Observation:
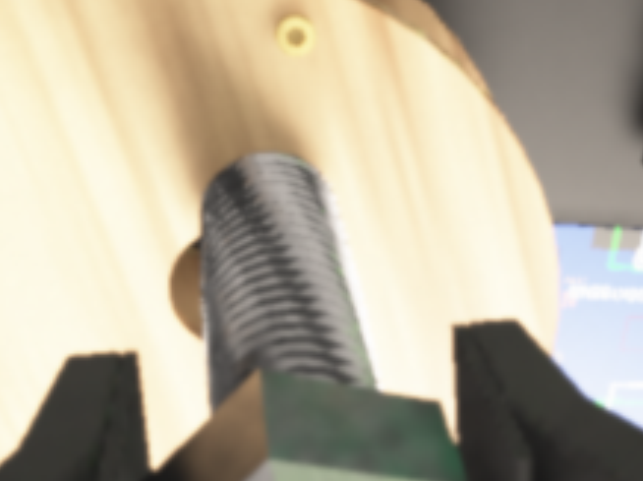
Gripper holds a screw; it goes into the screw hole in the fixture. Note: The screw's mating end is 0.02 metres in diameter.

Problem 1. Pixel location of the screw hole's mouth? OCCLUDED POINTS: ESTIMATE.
[239, 288]
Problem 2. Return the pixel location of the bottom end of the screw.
[268, 213]
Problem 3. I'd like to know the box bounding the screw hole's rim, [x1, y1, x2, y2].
[167, 224, 309, 349]
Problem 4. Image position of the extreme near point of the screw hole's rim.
[229, 224]
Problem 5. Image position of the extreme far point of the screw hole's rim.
[248, 349]
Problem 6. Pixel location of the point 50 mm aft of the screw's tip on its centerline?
[295, 400]
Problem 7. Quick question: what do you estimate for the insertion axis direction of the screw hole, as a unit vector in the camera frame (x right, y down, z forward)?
[-0.19, -0.50, 0.84]
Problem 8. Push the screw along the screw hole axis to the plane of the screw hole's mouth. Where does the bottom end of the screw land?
[267, 208]
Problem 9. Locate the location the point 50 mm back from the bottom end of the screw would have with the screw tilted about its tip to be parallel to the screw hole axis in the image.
[300, 399]
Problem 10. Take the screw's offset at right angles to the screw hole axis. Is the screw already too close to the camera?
Yes
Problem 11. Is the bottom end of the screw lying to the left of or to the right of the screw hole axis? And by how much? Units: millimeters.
Right, 5.6 mm
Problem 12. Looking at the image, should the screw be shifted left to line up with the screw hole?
Yes
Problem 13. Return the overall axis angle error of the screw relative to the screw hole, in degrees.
1 degree
